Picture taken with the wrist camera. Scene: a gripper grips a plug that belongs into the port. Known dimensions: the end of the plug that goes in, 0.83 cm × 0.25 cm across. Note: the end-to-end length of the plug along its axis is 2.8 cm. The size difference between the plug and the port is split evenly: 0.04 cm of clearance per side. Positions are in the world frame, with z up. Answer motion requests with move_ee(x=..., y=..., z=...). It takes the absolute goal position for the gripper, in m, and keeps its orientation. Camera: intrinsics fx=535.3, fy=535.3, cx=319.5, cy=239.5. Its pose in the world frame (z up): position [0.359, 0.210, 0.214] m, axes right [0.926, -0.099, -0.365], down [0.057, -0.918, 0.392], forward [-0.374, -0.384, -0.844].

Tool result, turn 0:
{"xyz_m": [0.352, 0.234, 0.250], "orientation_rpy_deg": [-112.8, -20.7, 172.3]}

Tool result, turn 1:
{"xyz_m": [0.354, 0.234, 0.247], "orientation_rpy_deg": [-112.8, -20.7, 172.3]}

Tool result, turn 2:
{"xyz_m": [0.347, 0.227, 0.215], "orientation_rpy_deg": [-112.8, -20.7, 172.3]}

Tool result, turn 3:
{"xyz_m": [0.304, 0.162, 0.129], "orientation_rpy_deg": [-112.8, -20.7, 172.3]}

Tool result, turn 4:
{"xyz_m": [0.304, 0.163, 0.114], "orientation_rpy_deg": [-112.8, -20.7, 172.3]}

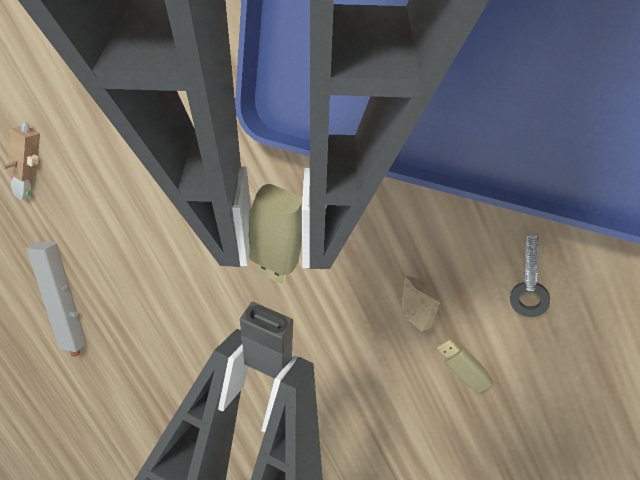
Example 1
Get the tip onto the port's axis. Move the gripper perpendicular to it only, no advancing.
move_ee(x=0.305, y=0.160, z=0.120)
